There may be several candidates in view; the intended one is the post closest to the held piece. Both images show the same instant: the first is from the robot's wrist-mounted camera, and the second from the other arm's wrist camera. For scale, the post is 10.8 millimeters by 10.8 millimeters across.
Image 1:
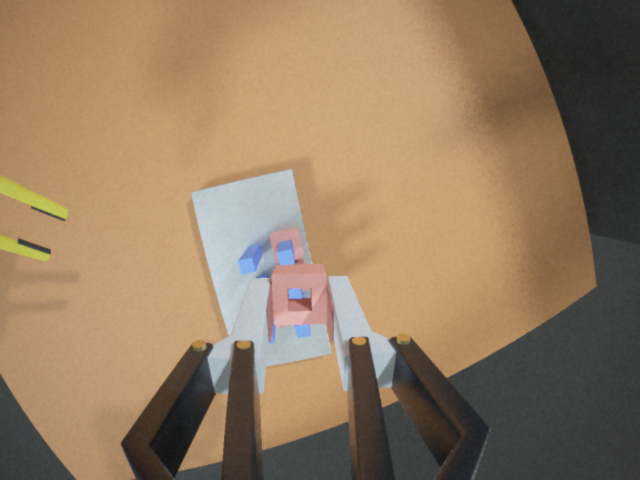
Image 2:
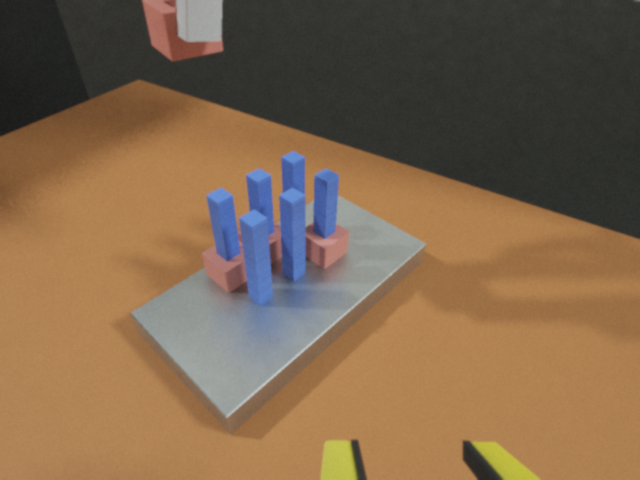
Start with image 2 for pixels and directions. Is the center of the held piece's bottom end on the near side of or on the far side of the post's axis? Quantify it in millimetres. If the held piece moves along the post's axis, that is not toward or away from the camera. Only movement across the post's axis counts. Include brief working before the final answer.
Image 2: leading end at [187, 48], post at [219, 195]
Image 1: leading end at [299, 287], post at [285, 258]
Let g be the gap along the axis, d the offset away from image 2's camera, and s the offset to the right in image 2
s ≈ -3.8 mm
In image 2 it looks 68.7 mm out along the axis: 0.82 g + 0.57 d + 0.01 s = 68.7
In image 1 it looks 8.5 mm across the axis (right is positive): 0.97 d - 0.23 s = 8.5
Solving: g = 78.4 mm, d = 7.9 mm
Final answer: far side, 7.9 mm
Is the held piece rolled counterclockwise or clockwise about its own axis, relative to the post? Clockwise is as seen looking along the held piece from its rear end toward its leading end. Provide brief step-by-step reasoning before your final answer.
Across its leading end, its midline runs from [161, 53] to [211, 43]
Matched to the post, that would run from [163, 54] to [209, 42]
So it's rolled about 11° clockwise
Final answer: clockwise
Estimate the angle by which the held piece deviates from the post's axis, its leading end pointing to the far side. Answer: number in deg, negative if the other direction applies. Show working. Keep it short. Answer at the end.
If it were straight, the held piece would be seen about 72° from end-on
It's seen about 72° from end-on
Its rear end leans 72 - 72 = 0°
Final answer: 0
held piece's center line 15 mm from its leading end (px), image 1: [299, 297]
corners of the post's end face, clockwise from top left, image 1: [276, 252], [291, 249], [294, 263], [280, 266]
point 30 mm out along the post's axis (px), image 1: [284, 267]
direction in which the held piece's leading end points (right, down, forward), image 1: [-0.07, -0.16, 0.98]
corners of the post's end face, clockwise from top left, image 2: [206, 195], [221, 187], [232, 195], [217, 203]
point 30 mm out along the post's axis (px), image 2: [212, 148]
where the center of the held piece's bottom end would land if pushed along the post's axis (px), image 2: [211, 188]
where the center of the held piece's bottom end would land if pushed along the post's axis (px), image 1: [297, 256]
